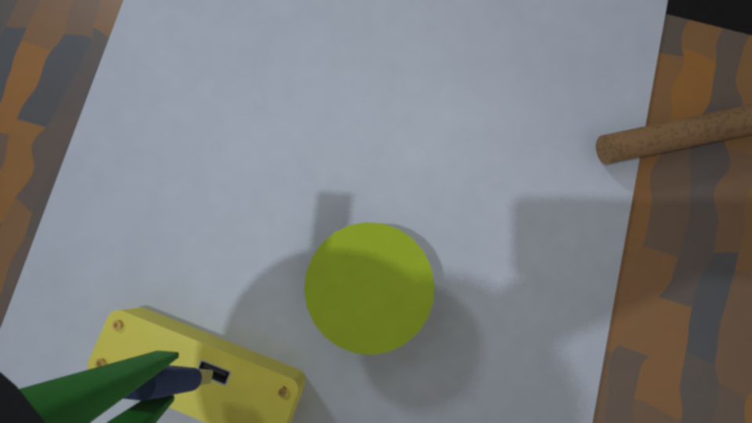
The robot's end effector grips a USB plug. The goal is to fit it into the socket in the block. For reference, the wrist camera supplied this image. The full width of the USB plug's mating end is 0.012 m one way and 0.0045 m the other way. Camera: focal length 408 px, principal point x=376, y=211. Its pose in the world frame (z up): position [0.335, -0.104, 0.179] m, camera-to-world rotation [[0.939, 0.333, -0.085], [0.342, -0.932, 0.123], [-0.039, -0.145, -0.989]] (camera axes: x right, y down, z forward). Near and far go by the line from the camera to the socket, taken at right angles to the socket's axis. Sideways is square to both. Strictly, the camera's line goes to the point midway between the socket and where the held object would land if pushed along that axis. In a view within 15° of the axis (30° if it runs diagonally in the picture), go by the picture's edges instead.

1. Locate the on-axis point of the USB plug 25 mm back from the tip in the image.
x=154, y=380
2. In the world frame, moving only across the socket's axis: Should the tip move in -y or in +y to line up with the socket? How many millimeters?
-y, 1.5 mm
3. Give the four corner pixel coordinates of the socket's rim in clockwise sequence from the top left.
x=201, y=360, x=229, y=372, x=225, y=384, x=196, y=372
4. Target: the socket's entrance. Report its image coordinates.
x=213, y=372
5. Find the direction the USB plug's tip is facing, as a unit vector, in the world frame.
[0.12, -0.14, -0.98]
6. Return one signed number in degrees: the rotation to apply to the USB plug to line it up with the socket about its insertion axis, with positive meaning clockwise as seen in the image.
16.0
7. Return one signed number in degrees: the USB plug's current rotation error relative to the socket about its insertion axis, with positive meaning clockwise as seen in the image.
-16.0
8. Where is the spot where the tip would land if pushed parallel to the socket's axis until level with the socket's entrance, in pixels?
x=211, y=367
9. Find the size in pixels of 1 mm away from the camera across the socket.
2.6
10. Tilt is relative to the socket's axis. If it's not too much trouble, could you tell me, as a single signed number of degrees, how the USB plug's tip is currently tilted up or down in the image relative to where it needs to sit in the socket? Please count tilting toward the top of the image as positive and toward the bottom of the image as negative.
-10.4°
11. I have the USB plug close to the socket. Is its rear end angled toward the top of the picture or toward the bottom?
Top
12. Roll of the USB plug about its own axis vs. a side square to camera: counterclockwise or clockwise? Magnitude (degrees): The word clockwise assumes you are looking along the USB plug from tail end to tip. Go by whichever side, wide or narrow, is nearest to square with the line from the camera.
clockwise, 11.7°
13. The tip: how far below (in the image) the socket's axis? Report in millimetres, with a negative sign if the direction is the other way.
-2.1
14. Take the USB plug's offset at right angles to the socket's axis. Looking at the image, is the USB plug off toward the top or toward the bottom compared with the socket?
It's off toward the top of the image.
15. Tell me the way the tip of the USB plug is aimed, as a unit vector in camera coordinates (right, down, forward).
[0.10, 0.31, 0.94]
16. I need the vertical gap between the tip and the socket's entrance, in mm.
12.1 mm
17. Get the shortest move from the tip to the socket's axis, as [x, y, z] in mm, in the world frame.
[1.5, -1.5, 0.0]
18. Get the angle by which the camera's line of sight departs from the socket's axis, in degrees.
26.0°
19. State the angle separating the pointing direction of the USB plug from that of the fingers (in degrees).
15.9°
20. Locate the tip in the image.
x=196, y=375
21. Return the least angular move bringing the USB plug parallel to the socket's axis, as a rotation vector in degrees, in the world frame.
[8, 7, 0]
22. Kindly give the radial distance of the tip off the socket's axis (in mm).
2.1 mm
